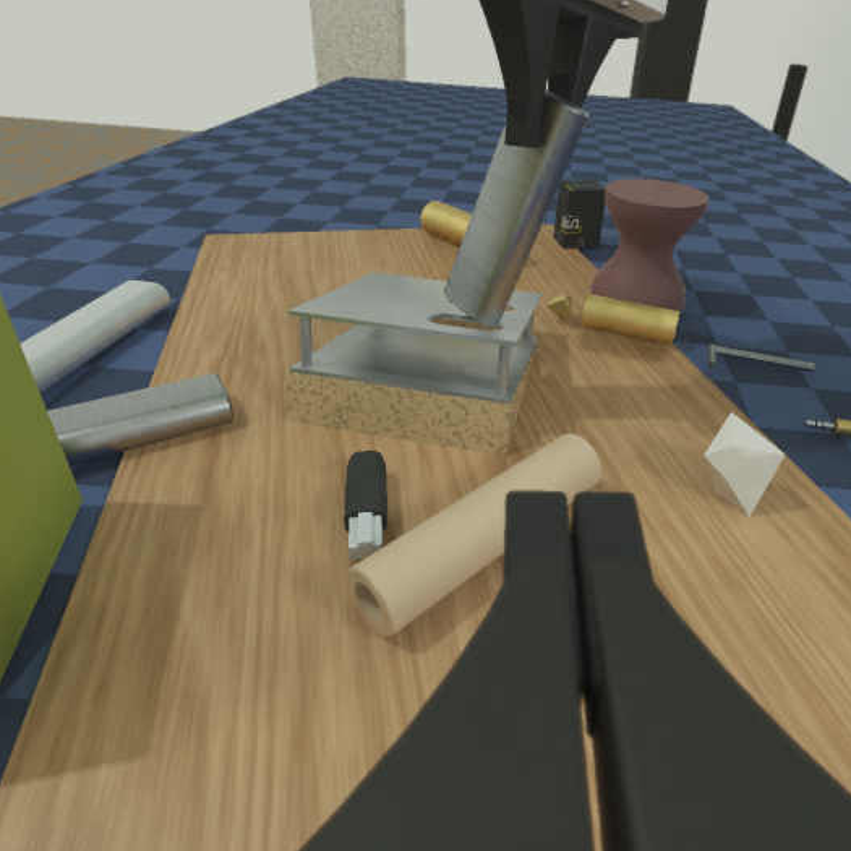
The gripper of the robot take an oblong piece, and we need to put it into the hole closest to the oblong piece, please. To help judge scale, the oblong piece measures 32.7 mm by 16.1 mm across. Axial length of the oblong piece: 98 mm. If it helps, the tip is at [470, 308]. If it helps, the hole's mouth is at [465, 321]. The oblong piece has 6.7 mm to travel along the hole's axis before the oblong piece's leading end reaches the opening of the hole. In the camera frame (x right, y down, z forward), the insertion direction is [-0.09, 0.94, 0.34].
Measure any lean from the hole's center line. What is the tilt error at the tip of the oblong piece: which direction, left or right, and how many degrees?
Left, 16°
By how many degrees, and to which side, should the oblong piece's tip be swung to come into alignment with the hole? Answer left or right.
16 degrees, right
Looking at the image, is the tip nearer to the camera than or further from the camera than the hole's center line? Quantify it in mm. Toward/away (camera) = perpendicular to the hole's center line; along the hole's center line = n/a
Unclear from this view: somewhere between 10.0 mm nearer and 3.0 mm further. I'd look again from closer, or from another side.
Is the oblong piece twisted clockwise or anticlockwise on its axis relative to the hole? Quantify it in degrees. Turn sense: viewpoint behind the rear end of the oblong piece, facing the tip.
Clockwise, 30°
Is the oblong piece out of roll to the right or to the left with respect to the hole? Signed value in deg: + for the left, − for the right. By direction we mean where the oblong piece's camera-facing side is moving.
30
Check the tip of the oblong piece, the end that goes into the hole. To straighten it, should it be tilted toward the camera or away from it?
Toward the camera
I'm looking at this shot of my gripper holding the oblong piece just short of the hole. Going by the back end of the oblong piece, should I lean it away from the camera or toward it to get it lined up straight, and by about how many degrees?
Away from the camera, 12°
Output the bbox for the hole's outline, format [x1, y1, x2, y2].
[428, 314, 502, 329]
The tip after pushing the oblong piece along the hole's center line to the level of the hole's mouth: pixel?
[469, 322]
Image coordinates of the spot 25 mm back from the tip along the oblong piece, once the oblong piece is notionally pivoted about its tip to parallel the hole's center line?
[474, 254]
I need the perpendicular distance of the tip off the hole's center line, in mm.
1.8 mm
